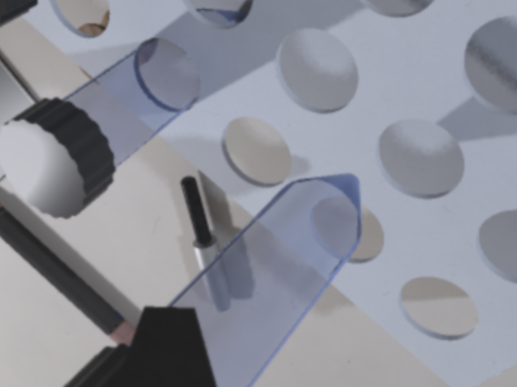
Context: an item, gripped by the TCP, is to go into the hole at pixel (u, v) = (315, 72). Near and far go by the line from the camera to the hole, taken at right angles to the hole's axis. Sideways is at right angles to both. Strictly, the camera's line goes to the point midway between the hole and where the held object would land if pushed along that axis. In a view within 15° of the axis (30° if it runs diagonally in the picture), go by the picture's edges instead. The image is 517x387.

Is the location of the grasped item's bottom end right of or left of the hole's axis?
Right

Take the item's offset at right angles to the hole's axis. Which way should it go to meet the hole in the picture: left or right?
Left

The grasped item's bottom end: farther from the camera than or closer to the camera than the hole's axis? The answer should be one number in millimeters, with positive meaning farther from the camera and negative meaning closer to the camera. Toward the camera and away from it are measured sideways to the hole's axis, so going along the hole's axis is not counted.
+9.0

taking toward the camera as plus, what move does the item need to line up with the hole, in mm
+9.0 mm

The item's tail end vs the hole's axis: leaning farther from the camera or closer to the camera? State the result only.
Closer

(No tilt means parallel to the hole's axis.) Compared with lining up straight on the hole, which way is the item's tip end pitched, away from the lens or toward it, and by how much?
Away from the lens, 4°
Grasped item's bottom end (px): [349, 182]
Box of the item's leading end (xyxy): [339, 173, 360, 192]
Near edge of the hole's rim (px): [340, 40]
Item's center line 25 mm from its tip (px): [307, 232]
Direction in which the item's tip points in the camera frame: [0.51, -0.51, 0.70]
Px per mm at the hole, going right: 4.0
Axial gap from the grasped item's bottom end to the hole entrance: 12.1 mm
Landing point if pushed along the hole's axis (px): [368, 159]
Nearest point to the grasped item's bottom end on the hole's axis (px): [293, 93]
